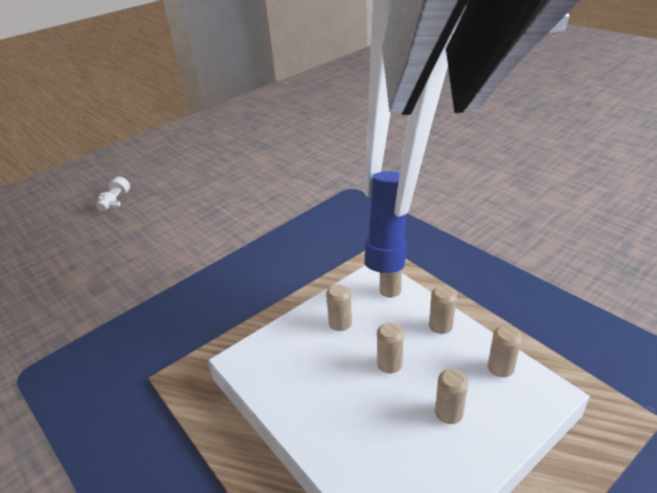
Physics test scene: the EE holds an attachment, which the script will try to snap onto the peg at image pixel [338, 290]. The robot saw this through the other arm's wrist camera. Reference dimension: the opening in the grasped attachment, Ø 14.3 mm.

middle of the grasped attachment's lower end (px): (384, 264)
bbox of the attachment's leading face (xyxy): [364, 255, 404, 273]
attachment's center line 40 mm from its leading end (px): (389, 194)
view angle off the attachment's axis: 63.6 degrees
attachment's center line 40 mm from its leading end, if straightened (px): (384, 202)
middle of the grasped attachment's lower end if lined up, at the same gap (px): (337, 286)
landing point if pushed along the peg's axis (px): (384, 268)
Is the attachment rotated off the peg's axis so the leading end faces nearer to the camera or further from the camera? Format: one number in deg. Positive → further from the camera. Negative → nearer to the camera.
-13.2
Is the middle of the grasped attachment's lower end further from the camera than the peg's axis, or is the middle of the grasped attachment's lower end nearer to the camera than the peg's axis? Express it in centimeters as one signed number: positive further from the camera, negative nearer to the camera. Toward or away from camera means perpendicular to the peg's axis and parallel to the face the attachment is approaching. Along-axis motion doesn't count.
1.68
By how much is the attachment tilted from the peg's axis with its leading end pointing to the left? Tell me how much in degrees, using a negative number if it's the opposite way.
4.6
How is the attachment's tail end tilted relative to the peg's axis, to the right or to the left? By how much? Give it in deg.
right, 4.6 degrees
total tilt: 13.9 degrees
